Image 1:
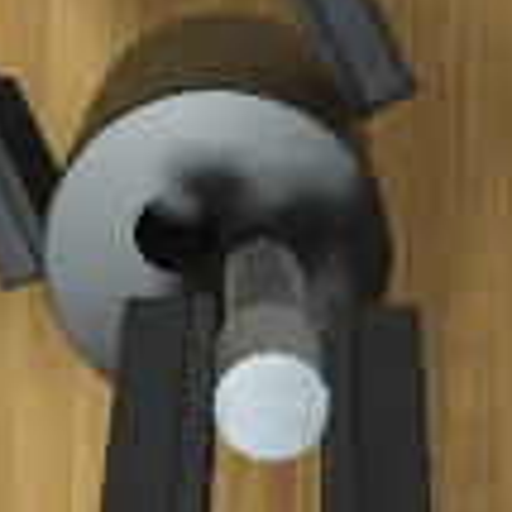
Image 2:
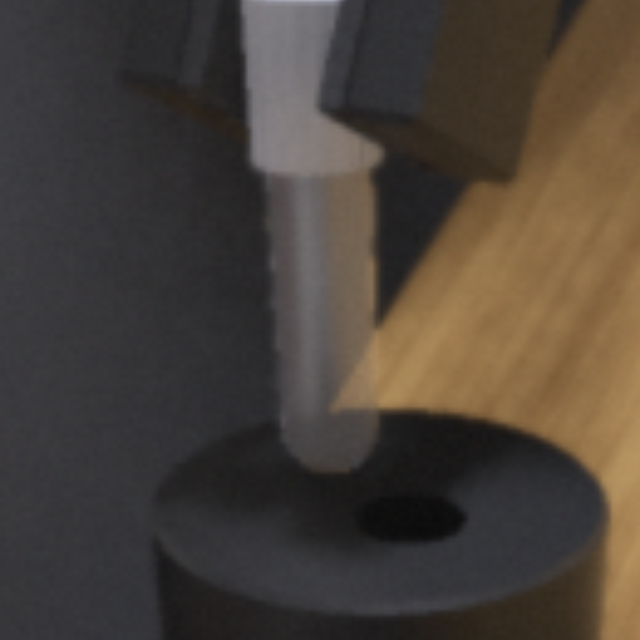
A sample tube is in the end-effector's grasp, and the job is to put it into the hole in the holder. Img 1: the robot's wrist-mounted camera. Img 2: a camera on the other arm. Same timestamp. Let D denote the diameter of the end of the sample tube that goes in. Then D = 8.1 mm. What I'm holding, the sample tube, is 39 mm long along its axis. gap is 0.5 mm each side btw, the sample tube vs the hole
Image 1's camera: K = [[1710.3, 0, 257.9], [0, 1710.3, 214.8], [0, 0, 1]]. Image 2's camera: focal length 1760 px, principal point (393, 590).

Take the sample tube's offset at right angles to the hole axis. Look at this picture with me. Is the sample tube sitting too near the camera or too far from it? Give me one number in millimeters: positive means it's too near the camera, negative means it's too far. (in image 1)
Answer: -2.6 mm
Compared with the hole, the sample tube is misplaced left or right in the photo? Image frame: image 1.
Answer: Right
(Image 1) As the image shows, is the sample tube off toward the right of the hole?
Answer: Yes
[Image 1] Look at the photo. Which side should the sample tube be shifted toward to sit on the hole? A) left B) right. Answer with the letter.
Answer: A
